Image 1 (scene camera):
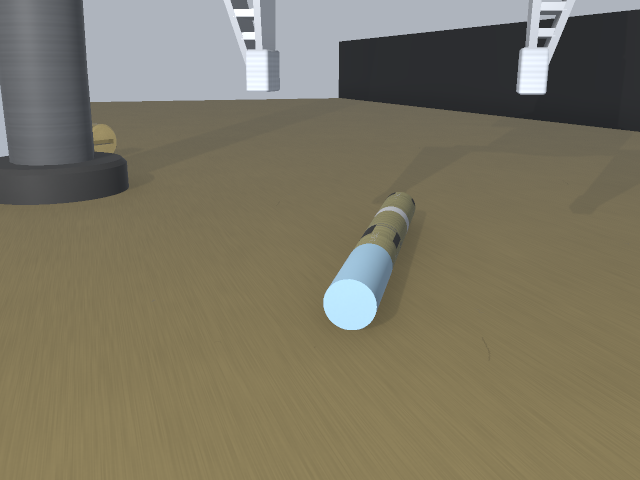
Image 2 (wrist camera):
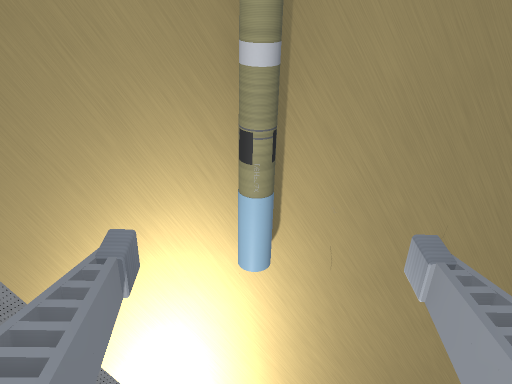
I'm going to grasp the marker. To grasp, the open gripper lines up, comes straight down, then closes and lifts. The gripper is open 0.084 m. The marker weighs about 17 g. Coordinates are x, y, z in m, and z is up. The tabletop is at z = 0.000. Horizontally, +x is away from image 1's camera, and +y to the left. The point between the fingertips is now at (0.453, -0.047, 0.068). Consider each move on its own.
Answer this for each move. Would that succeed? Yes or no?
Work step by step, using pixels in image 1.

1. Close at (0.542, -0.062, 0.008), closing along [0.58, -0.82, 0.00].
Open fingertips: (331, 218) and (455, 197)
Their height above the table: 0.008 m
Way in: clear.
The fingers overlap it by 0.008 m from their tips.
They only catch its edge, so the first finger pushes it aside.
Answer: No

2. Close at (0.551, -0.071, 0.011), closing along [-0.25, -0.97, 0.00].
Open fingertips: (334, 194) and (495, 202)
Their height above the table: 0.011 m
Way in: clear.
Between the pads: nothing. They close 0.005 m to the side of it.
Answer: No

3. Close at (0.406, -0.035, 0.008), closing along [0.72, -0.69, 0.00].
Open fingertips: (252, 347) and (438, 271)
Their height above the table: 0.008 m
Way in: clear.
The fingers overlap it by 0.008 m from their tips.
They meet a corner or a slope.
That's too steep for friction to hold.
Answer: No

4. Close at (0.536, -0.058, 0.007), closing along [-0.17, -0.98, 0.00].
Open fingertips: (307, 209) and (476, 215)
Their height above the table: 0.007 m
Way in: clear.
The fingers overlap it by 0.010 m from their tips.
Width at the pads: 0.015 m
Once gripped, the pads press on it head-on.
Weight: about 17 g
Center of mass: (381, 243), 0.064 m horizontally from the middle of where it's gripped
The pads can hold that.
Answer: Yes

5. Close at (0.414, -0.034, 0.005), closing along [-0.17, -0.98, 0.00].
Open fingertips: (227, 295) and (495, 312)
Their height above the table: 0.005 m
Way in: clear.
The fingers overlap it by 0.011 m from their tips.
Width at the pads: 0.016 m
Once gripped, the pads press on it head-on.
Weight: about 17 g
Center of mass: (381, 243), 0.061 m horizontally from the middle of where it's gripped
The pads can hold that.
Answer: Yes

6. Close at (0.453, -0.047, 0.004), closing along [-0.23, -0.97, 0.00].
Open fingertips: (277, 260) and (502, 276)
Their height above the table: 0.004 m
Way in: clear.
The fingers overlap it by 0.012 m from their tips.
Width at the pads: 0.016 m
Once gripped, the pads press on it head-on.
Weight: about 17 g
Center of mass: (381, 243), 0.019 m horizontally from the middle of where it's gripped
The pads can hold that.
Answer: Yes

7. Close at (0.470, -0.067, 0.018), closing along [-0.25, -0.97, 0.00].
Open fingertips: (330, 214) and (546, 227)
Their height above the table: 0.018 m
Way in: clear.
Between the pads: nothing. They close 0.002 m short of it.
Answer: No
